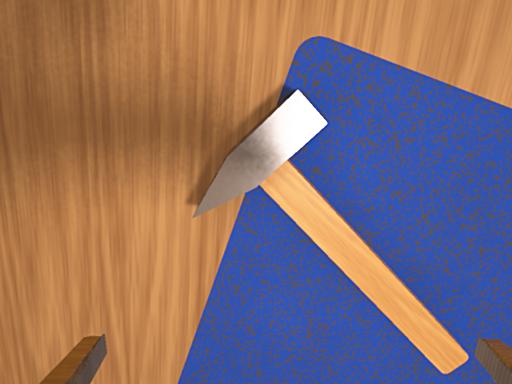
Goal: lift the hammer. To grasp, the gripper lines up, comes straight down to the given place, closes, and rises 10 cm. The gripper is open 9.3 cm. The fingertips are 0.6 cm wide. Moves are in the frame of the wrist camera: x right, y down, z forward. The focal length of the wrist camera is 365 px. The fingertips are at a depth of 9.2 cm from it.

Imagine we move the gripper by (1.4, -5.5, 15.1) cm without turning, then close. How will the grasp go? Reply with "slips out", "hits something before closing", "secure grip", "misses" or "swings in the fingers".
hits something before closing

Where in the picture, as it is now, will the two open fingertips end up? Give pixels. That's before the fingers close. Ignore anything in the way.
(220, 166) and (359, 168)

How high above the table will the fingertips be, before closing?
1.3 cm

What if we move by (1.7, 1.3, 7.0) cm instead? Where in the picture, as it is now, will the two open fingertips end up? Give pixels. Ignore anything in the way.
(208, 306) and (418, 308)

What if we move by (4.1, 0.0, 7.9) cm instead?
(264, 273) and (462, 275)
